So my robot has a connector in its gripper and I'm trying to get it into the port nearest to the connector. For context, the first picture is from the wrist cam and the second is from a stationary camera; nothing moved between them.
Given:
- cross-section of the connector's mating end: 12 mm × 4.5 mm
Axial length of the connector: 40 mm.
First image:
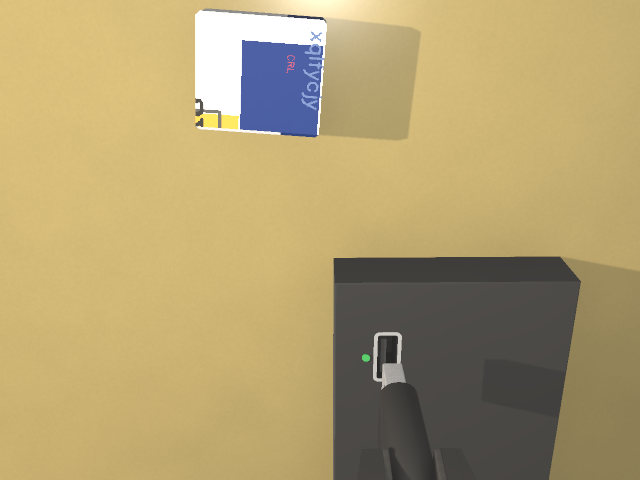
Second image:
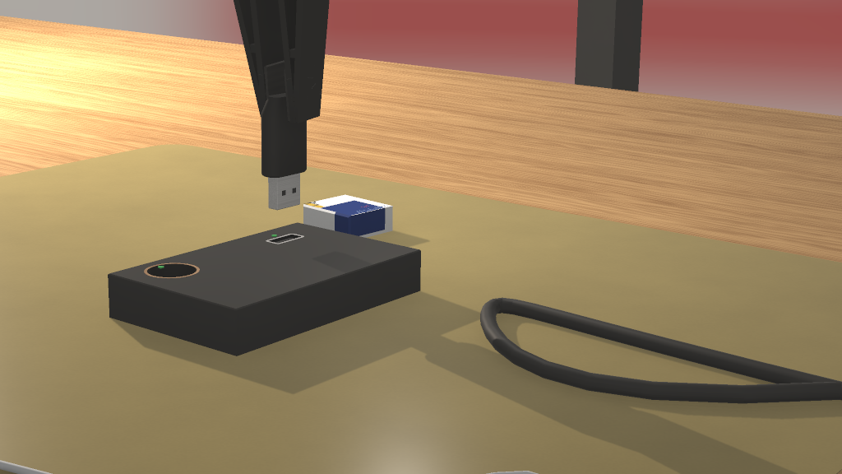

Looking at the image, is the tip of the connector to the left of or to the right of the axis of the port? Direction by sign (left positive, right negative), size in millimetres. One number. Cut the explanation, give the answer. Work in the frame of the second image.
0.1

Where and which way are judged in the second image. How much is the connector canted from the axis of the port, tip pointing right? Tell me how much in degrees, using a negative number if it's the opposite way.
-0.2

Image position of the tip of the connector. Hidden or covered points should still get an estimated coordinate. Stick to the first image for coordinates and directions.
[391, 385]

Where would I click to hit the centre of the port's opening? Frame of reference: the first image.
[387, 357]

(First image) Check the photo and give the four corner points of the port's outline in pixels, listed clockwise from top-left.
[377, 335], [398, 335], [396, 378], [376, 378]

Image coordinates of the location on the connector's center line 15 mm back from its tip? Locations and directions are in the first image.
[398, 426]

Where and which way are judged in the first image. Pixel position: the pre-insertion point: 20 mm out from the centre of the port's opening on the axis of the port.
[395, 406]

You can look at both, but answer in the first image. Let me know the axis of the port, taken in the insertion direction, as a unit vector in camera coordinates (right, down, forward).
[0.00, -0.38, 0.92]

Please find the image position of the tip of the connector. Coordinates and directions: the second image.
[284, 206]

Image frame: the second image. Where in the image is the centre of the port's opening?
[285, 238]

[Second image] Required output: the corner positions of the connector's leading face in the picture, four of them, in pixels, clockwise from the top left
[268, 208], [291, 202], [300, 204], [277, 210]

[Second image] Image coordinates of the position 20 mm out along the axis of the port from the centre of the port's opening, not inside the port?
[284, 184]

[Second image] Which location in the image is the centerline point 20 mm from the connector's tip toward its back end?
[284, 151]

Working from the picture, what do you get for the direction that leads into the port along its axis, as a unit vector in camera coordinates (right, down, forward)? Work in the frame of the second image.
[-0.02, 0.97, 0.25]

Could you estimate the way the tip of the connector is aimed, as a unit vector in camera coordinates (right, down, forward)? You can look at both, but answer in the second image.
[-0.02, 0.97, 0.25]

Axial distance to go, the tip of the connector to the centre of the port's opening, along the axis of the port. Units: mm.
11.8 mm

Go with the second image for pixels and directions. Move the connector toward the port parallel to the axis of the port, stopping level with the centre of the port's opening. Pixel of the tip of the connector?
[284, 238]

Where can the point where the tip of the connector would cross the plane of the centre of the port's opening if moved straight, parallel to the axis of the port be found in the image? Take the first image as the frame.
[386, 357]
